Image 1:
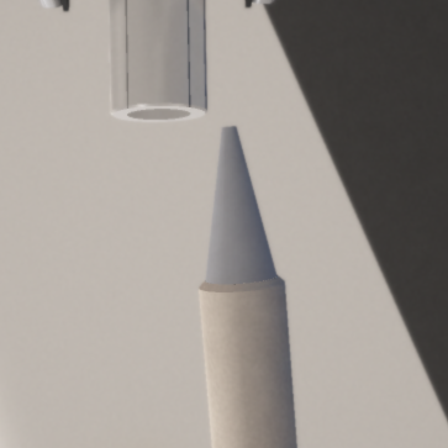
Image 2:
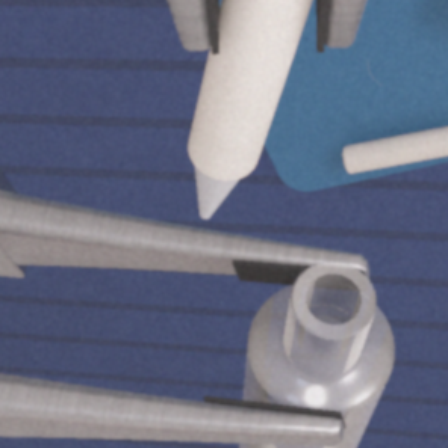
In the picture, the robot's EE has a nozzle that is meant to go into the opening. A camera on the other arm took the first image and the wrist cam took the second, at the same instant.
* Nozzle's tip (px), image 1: x=229, y=126
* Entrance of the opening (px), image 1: x=158, y=114
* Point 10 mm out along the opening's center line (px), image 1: x=159, y=169
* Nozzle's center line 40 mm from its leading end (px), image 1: x=249, y=387
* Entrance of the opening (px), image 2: x=333, y=299
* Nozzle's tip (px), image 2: x=205, y=214
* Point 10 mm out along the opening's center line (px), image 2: x=339, y=279
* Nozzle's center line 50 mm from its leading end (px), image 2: x=248, y=61
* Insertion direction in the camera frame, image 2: [-0.01, 0.35, 0.94]
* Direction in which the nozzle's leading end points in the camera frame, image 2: [-0.16, 0.39, 0.91]
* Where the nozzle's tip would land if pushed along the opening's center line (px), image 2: x=205, y=229
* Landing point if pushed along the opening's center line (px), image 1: x=228, y=79

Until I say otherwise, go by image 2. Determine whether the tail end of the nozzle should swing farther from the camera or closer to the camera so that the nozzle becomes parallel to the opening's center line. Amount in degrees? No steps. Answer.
Closer, 4 degrees

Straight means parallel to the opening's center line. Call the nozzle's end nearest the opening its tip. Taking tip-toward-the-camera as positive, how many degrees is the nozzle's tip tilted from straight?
4 degrees

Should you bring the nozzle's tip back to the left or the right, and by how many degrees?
The right, 8°

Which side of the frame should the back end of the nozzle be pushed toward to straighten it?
Left

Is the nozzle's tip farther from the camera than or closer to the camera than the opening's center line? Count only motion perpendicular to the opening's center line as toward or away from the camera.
Farther

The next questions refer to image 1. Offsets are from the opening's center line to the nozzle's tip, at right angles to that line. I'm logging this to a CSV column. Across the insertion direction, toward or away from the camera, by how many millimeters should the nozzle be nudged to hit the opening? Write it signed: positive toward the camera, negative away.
-29

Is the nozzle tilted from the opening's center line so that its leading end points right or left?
Left

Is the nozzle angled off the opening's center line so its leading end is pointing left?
Yes
